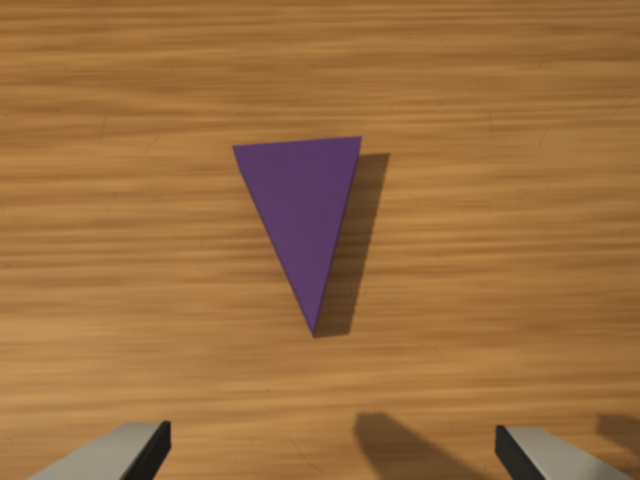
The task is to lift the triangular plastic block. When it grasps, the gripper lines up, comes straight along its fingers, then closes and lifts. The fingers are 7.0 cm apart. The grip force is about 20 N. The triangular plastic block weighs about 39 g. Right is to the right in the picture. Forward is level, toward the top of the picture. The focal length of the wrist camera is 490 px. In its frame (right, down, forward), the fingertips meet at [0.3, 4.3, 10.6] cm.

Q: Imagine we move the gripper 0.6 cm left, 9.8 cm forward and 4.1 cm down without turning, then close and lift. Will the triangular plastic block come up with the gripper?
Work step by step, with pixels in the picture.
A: Open fingertips: [213, 140] and [407, 142]
Their height above the table: 3.9 cm
Way in: clear.
Between the pads: nothing. They close 1.9 cm short of it.
Answer: No
